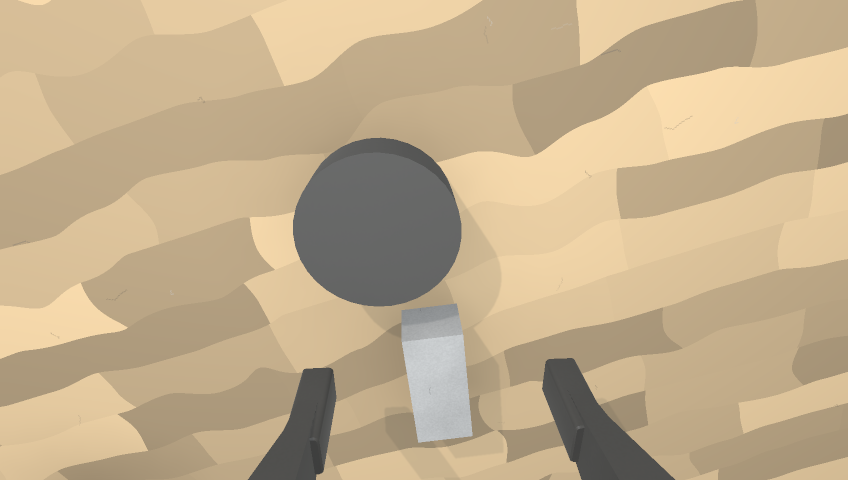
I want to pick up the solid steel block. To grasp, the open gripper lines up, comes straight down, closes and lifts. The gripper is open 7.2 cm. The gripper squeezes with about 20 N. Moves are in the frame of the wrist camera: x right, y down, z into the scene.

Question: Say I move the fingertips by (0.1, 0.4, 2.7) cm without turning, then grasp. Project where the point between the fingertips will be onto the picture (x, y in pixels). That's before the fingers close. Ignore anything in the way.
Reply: (441, 368)

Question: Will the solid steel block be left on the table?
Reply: No.
